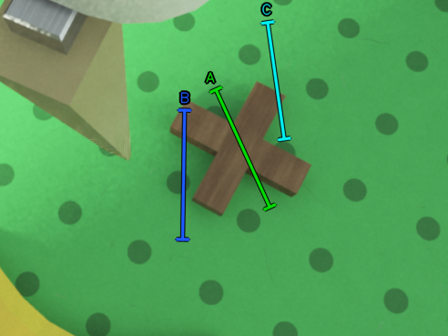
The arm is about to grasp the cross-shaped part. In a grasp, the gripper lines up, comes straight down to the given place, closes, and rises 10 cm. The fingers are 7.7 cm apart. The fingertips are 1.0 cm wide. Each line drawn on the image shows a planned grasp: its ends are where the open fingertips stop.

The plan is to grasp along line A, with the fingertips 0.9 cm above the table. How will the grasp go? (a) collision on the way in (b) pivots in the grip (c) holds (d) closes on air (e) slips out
c
